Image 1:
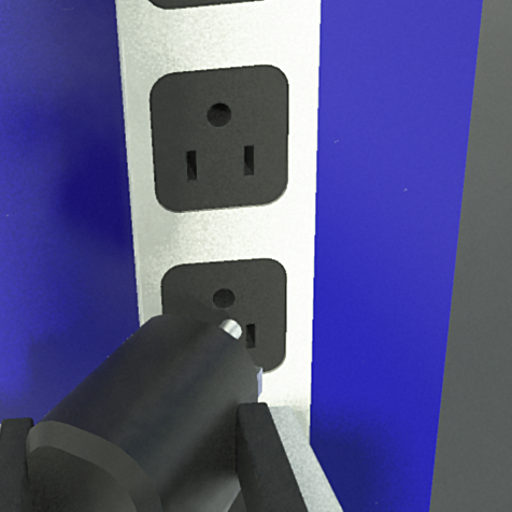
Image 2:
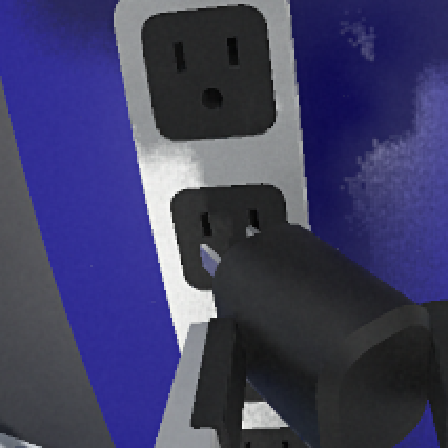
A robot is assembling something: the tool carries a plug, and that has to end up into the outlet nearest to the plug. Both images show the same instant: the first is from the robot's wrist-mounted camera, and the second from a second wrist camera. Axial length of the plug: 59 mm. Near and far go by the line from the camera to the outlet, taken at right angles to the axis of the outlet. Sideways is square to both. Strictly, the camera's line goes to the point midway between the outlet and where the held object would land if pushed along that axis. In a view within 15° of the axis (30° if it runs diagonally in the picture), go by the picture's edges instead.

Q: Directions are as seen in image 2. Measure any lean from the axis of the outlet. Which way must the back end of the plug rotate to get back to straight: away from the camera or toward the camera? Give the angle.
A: Away from the camera, 9°
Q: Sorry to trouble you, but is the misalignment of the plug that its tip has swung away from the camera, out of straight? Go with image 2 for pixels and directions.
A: Yes
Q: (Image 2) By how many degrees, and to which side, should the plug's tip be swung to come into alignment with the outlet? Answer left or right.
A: 33 degrees, right
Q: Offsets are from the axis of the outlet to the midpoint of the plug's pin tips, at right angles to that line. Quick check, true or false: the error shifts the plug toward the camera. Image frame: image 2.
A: True
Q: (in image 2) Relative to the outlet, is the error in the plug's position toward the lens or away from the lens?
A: Toward the lens
